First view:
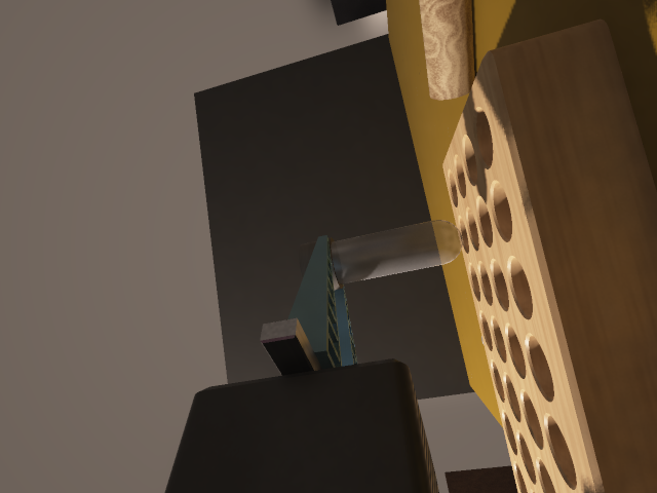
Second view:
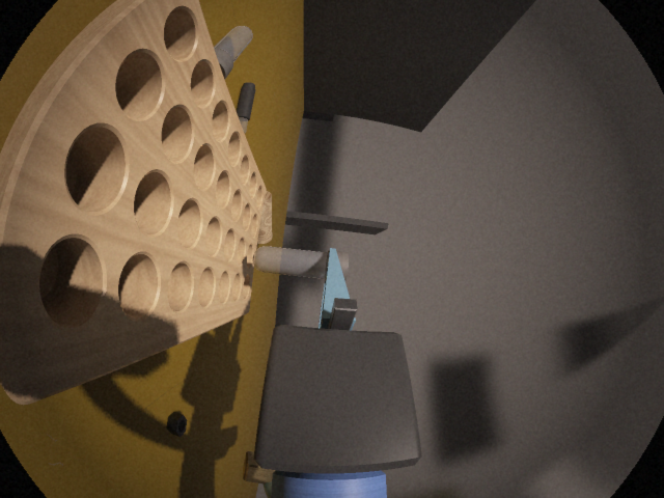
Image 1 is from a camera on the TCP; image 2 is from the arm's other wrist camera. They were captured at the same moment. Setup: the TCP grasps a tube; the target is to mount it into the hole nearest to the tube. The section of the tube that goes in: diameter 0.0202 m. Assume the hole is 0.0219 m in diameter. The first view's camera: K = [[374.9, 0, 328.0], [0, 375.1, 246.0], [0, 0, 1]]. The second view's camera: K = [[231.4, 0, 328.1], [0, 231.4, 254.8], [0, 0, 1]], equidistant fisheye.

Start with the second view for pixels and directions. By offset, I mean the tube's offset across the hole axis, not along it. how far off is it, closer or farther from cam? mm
closer, 6 mm
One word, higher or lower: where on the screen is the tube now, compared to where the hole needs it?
lower
